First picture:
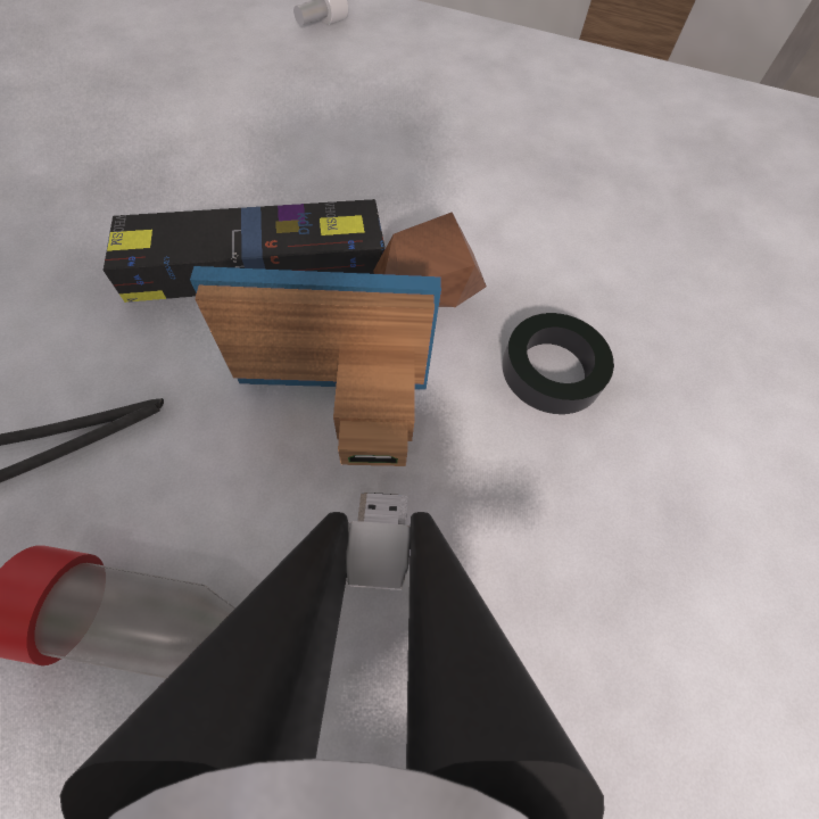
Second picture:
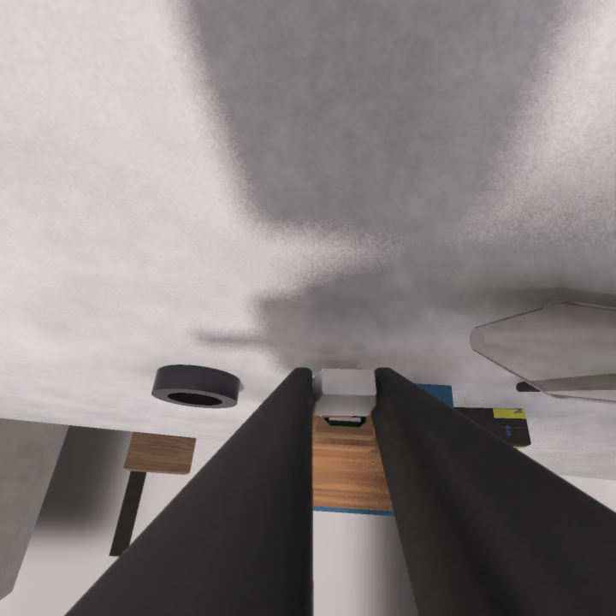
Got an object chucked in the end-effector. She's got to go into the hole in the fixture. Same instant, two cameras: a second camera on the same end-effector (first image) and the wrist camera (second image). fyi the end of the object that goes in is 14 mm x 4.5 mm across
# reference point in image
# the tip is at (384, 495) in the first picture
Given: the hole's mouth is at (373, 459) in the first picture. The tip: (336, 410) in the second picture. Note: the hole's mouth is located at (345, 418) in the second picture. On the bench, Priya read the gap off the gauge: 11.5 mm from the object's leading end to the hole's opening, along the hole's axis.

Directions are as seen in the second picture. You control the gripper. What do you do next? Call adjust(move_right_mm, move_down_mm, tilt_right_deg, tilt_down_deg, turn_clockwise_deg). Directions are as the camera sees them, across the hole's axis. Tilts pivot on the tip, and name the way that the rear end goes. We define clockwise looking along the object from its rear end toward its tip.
adjust(3.8, 0.4, -4, 6, 3)

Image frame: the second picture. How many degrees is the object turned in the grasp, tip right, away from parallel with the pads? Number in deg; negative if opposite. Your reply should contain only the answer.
-4.2
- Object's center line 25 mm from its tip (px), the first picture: (375, 583)
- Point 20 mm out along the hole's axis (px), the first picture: (370, 522)
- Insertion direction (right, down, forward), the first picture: [0.00, -0.87, 0.49]
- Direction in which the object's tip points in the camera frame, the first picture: [0.07, -0.91, 0.40]
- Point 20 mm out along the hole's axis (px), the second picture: (350, 406)
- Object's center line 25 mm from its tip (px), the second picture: (348, 383)
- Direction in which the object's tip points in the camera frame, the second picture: [-0.07, 0.54, 0.84]
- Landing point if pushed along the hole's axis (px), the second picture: (334, 417)
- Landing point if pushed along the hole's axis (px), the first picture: (385, 459)

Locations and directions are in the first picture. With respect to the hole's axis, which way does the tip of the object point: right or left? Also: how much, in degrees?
Right, 3.7°

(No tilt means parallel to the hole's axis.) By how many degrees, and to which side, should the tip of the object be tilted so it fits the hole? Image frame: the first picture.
3.7° to the left

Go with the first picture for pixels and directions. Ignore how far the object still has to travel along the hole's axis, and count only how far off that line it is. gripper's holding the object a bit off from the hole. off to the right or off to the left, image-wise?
to the right

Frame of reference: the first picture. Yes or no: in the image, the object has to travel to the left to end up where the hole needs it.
Yes
